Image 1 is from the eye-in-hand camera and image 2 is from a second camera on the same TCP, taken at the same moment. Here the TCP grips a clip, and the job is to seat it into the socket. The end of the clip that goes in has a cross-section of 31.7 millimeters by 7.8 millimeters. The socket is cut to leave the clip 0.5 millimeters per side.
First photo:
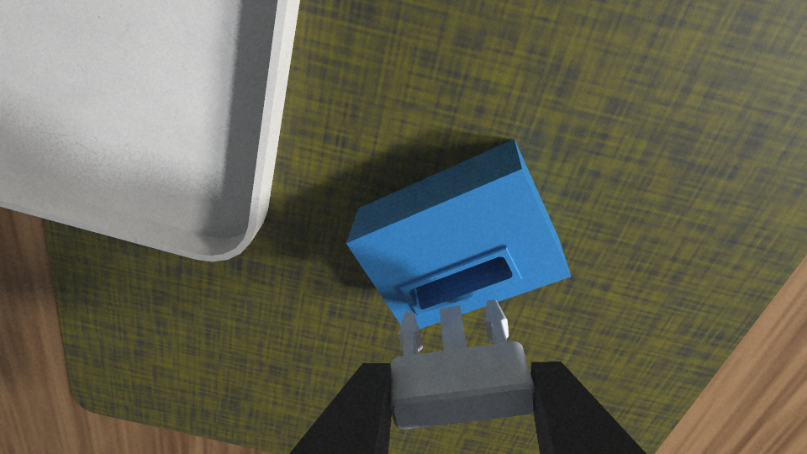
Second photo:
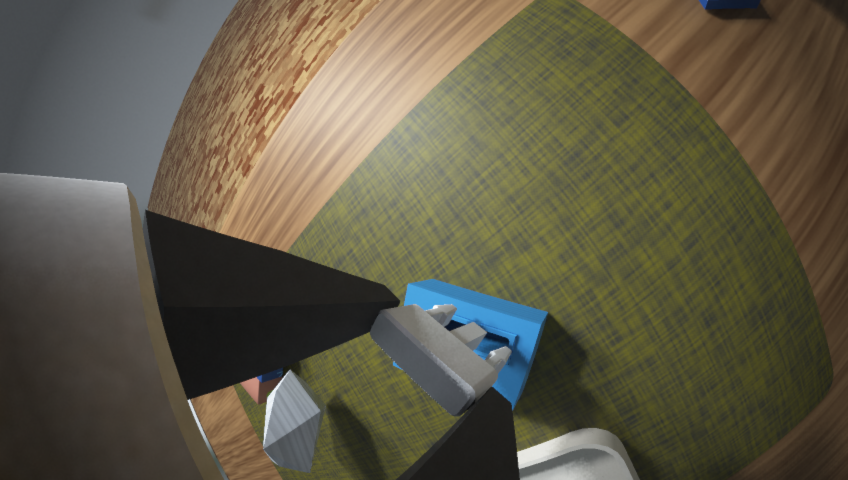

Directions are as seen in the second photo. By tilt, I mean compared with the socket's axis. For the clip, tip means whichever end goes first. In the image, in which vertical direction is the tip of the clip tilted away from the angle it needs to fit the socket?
Down

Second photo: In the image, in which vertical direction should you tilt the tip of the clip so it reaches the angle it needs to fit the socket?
Up

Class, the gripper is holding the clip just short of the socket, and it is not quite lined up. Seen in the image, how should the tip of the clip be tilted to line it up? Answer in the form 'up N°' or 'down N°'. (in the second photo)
up 2°

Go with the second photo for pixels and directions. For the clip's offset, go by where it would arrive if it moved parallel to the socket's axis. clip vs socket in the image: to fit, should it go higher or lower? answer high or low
low

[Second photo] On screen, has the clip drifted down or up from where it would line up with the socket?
Up

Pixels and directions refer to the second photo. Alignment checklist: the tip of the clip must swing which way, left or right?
left

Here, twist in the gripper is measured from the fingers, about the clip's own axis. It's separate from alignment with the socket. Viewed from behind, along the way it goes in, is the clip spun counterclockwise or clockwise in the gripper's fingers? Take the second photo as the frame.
counterclockwise

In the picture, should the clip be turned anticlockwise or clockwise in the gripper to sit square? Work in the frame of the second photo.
clockwise

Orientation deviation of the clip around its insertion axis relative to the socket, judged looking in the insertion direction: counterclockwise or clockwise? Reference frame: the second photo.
clockwise

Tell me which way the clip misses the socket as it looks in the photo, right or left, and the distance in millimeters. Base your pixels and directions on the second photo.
Right, 6 millimeters

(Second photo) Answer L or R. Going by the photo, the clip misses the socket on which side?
R

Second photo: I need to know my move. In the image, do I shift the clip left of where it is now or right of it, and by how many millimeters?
Left of it, 6 mm
